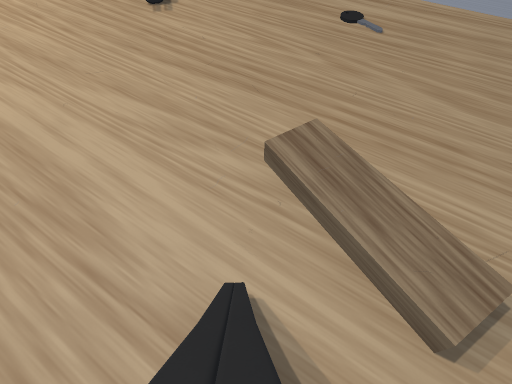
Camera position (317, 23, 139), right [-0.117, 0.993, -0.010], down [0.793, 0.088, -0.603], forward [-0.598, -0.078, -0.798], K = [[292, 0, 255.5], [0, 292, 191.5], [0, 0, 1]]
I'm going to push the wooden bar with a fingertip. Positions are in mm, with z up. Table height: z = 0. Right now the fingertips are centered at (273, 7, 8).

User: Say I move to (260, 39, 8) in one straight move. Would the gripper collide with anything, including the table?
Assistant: No
